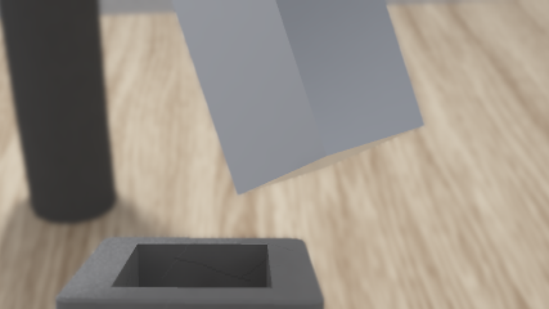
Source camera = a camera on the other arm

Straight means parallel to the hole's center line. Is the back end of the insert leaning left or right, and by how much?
Left, 20°
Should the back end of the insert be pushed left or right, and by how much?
Right, 20°
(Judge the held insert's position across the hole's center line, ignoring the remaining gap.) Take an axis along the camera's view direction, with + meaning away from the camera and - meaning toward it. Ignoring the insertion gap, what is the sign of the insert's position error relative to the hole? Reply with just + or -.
+
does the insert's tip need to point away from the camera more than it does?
yes
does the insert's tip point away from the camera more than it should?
no
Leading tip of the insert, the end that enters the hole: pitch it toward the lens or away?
Away
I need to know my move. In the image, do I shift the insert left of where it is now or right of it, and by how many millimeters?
Left of it, 17.1 mm
